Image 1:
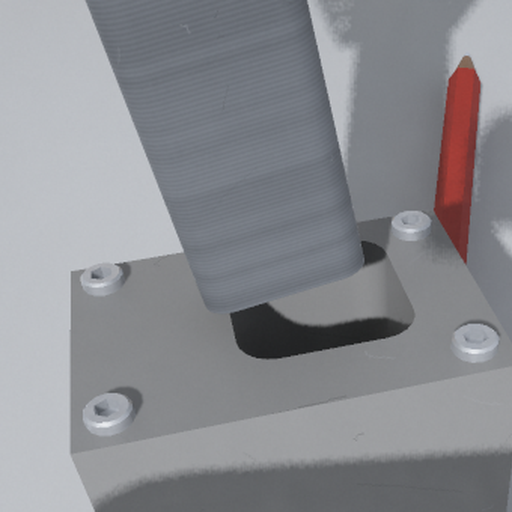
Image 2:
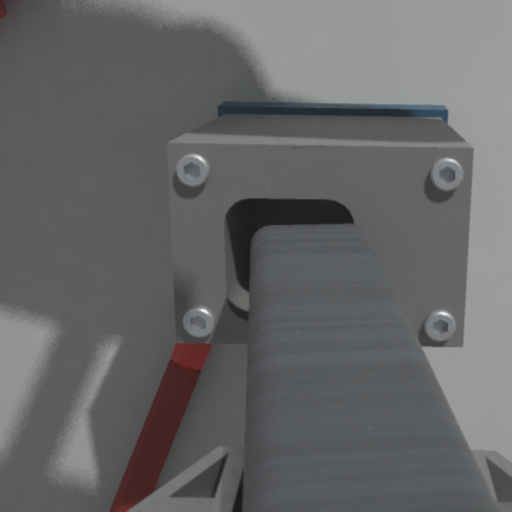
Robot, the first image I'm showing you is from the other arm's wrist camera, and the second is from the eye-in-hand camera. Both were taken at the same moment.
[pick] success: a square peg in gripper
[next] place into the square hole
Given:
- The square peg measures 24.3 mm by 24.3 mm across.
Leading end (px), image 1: (275, 254)
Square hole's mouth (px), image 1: (315, 295)
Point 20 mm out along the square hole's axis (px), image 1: (303, 178)
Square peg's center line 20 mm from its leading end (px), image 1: (237, 128)
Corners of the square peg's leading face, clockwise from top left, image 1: (193, 239), (335, 196), (370, 270), (207, 320)
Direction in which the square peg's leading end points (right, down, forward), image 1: [0.19, 0.69, 0.69]
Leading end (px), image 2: (311, 281)
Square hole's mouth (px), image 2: (289, 261)
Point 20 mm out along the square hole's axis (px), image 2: (279, 291)
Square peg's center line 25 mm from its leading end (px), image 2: (321, 332)
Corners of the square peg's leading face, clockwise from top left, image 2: (250, 225), (370, 223), (368, 332), (253, 337)
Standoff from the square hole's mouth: 7.4 mm
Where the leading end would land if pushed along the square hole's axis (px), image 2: (313, 270)
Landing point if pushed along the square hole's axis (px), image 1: (281, 294)

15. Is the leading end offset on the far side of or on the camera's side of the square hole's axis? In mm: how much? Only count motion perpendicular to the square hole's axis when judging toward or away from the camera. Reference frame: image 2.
0.5 mm to the far side

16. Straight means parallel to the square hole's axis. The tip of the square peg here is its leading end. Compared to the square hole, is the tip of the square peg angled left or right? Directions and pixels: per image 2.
Left.

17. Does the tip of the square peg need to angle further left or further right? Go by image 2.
Further right

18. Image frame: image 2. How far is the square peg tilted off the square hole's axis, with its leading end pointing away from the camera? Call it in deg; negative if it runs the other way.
-0.9
